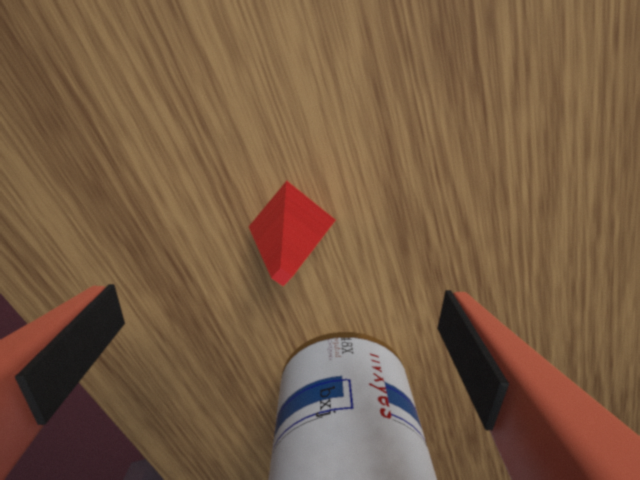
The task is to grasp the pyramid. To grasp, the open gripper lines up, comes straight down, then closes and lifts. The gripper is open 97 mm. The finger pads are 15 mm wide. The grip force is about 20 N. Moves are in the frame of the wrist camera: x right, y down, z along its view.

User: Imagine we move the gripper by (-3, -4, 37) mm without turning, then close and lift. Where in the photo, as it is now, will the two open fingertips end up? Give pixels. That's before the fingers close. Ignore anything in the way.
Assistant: (165, 276) and (400, 281)

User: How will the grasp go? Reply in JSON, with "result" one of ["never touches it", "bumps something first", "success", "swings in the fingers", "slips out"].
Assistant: {"result": "slips out"}
